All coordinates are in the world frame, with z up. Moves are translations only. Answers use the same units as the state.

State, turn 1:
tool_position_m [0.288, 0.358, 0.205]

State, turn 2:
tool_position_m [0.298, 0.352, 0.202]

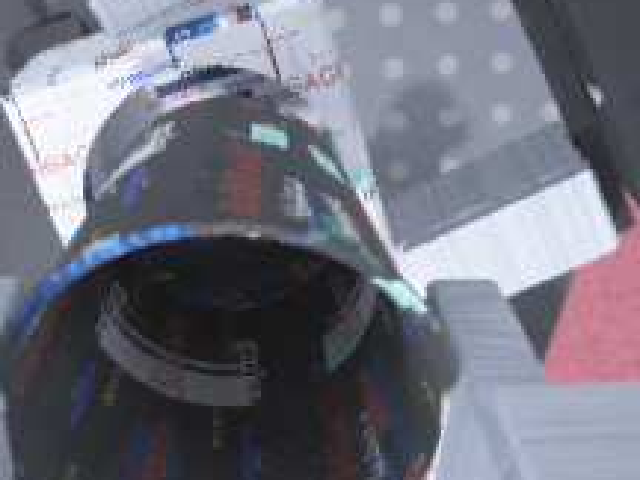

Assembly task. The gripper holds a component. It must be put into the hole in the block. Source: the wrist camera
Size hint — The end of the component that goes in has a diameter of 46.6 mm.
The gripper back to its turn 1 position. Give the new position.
[0.288, 0.358, 0.205]
